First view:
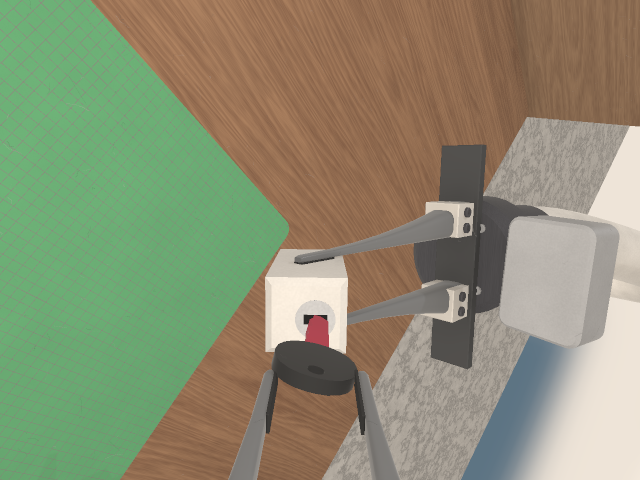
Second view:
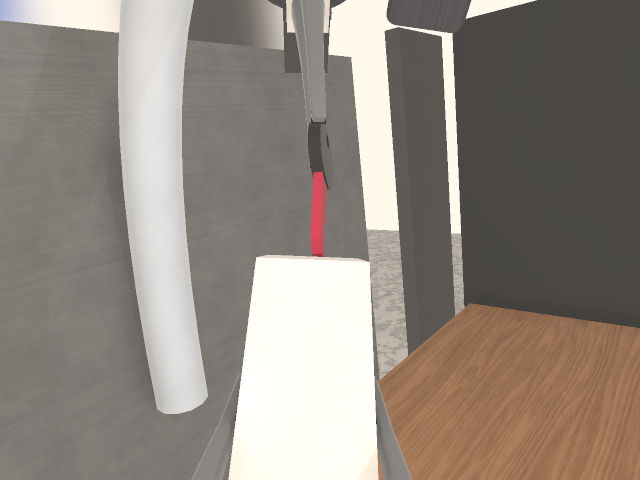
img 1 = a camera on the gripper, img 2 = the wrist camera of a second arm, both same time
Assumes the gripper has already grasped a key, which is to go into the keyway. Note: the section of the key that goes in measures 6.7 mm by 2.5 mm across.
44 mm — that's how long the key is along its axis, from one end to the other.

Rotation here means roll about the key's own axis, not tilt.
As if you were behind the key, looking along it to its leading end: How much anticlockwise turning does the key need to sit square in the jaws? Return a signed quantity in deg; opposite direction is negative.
14
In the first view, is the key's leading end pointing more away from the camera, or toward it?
away
